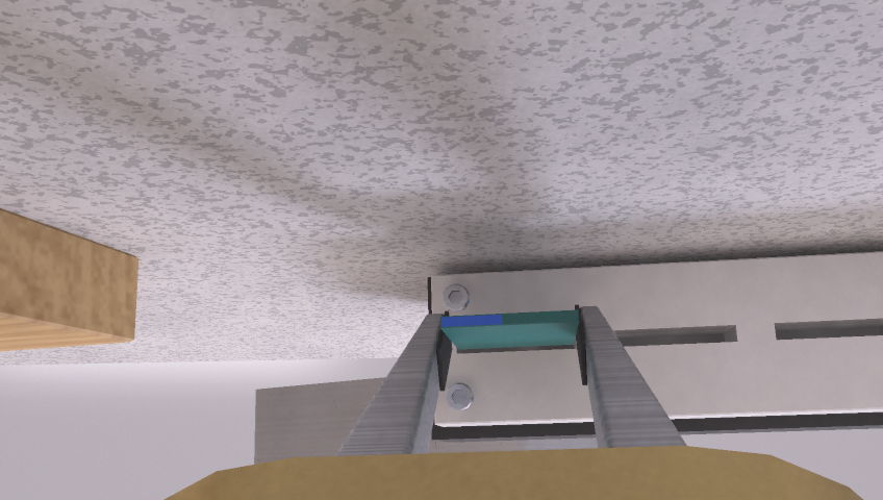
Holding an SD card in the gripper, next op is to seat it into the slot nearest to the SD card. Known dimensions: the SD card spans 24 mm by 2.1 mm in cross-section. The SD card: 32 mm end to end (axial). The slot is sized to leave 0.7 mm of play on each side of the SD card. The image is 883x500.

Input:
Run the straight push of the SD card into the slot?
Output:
Yes. It's lined up and straight, so guide it straight in.

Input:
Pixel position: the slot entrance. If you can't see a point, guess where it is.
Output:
(515, 343)

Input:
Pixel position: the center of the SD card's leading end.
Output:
(515, 342)

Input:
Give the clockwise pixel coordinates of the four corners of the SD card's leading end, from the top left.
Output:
(458, 339), (572, 334), (573, 344), (458, 349)

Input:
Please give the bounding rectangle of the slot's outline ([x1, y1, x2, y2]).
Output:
[456, 332, 576, 353]

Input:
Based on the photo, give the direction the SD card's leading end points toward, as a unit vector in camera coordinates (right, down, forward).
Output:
[0.12, 0.23, 0.97]

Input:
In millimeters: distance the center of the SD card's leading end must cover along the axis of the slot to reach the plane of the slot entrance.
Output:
Hard to tell when looking along the axis: about 0 to 8 mm. A look from the side would settle it.

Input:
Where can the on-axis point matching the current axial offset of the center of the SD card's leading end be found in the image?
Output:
(515, 340)

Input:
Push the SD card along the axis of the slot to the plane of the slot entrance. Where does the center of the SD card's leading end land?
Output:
(516, 344)

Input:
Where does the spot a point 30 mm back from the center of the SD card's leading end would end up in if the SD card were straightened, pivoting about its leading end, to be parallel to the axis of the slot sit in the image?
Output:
(509, 320)
